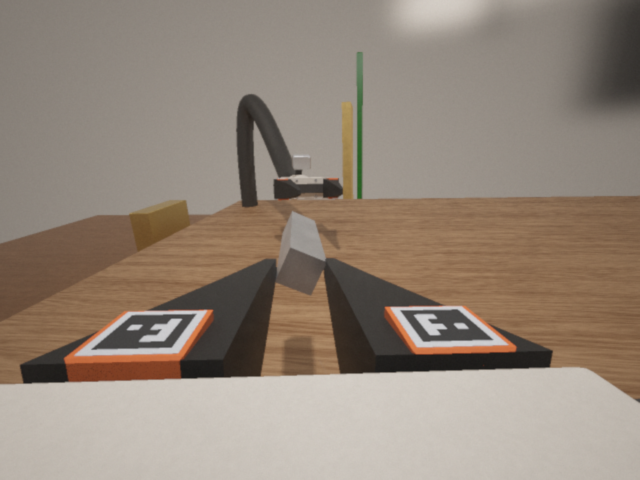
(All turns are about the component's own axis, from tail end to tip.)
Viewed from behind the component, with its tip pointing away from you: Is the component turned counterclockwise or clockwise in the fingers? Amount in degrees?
24° clockwise
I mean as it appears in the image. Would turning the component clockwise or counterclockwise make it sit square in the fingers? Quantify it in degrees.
24° counterclockwise
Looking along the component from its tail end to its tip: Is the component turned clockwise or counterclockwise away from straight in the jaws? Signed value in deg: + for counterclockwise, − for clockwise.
-24
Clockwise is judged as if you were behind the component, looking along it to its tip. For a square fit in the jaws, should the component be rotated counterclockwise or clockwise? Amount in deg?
24° counterclockwise
